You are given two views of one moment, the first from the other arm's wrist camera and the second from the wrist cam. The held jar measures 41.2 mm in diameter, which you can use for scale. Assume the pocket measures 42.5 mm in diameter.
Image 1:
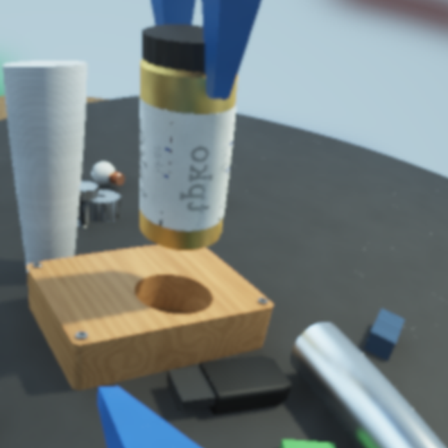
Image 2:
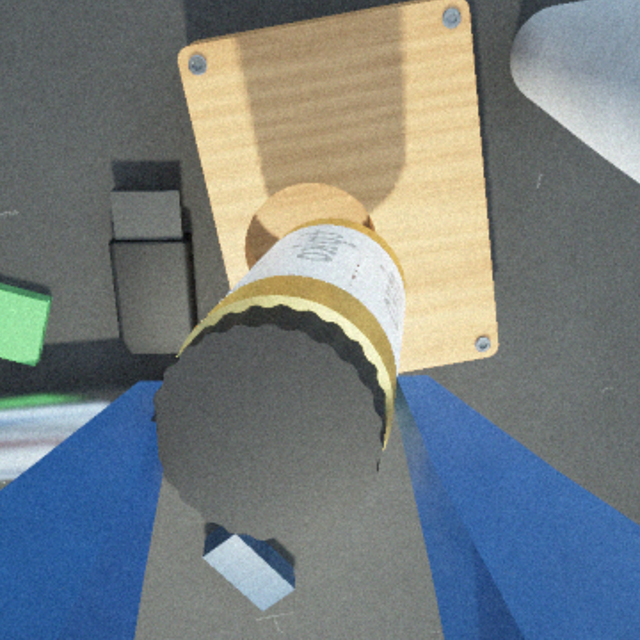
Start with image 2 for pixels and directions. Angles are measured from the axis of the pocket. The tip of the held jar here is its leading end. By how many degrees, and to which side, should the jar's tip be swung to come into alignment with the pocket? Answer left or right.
9 degrees, left
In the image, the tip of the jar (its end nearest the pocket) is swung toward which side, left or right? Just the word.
right
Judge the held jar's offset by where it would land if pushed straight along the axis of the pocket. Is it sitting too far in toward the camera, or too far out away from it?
Too far out away from it
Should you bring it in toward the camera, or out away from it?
In toward the camera
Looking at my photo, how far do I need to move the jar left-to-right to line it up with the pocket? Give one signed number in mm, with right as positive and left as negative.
-4.4 mm
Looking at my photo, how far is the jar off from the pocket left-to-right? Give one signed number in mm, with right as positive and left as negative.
+4.4 mm
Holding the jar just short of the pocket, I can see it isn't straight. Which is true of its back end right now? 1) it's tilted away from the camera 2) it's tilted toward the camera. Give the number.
2
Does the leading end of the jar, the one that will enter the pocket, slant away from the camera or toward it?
away
